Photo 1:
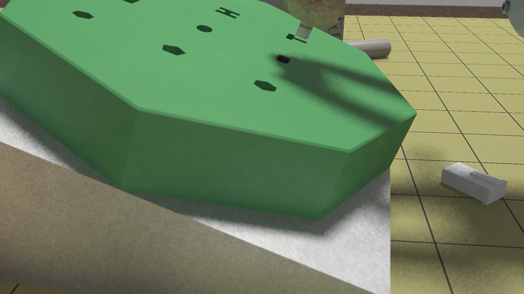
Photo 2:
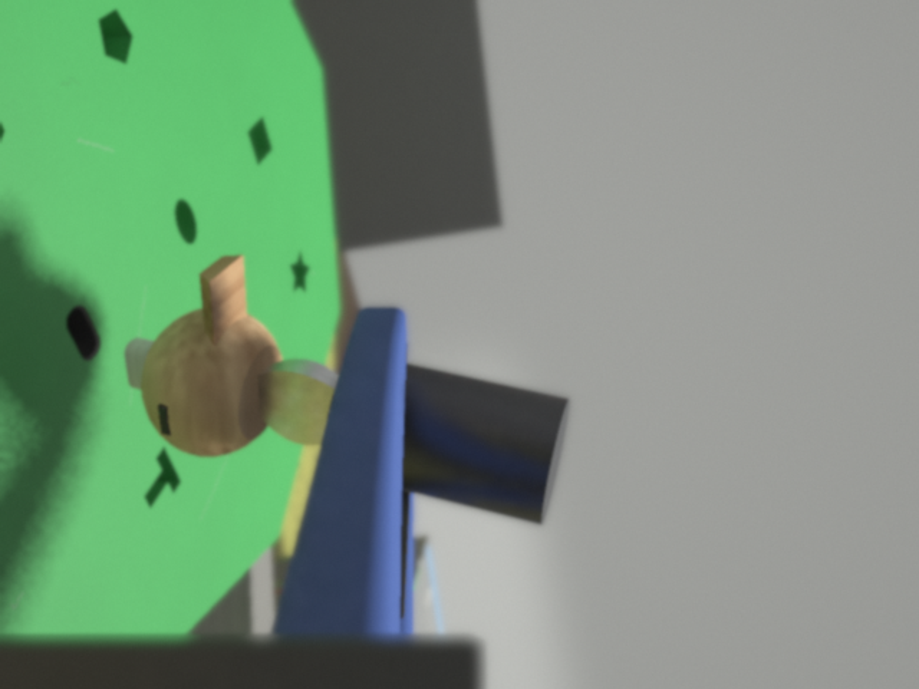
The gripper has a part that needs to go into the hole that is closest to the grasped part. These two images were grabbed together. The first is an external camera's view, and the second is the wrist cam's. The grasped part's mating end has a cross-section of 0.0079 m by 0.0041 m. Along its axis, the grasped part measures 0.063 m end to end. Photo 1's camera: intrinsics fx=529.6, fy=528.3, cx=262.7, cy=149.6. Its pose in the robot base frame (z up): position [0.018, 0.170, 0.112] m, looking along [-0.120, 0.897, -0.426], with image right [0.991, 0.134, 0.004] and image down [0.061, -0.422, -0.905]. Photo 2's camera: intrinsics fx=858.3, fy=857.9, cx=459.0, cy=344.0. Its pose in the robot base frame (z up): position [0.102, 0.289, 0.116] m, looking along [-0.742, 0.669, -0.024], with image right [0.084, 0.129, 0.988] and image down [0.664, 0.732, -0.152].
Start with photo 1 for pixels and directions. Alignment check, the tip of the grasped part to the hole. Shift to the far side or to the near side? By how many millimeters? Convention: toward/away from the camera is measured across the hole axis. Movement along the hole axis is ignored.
near side, 2.0 mm
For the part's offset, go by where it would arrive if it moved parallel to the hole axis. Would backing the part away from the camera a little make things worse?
Yes
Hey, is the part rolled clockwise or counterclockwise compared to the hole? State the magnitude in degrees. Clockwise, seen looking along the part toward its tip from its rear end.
clockwise, 9.9°
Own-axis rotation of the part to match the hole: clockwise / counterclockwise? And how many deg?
counterclockwise, 9.9°
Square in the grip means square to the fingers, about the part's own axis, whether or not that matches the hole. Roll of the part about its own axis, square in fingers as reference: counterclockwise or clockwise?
clockwise
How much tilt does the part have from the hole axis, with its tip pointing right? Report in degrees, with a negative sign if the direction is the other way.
-3.6
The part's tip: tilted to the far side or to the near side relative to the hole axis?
near side
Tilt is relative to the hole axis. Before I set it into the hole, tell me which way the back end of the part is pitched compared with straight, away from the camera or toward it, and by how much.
Away from the camera by 9.3°
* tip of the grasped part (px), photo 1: x=301, y=36
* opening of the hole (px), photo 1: x=283, y=59
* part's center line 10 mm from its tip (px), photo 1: x=312, y=11
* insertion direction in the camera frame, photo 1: [-0.31, 0.83, 0.46]
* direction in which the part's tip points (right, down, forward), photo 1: [-0.38, 0.87, 0.31]
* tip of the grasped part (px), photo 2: x=134, y=362
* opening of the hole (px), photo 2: x=84, y=333
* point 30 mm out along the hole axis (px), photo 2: x=262, y=341
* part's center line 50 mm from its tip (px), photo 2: x=459, y=439
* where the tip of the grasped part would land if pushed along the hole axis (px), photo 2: x=76, y=359
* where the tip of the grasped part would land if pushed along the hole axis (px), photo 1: x=292, y=60
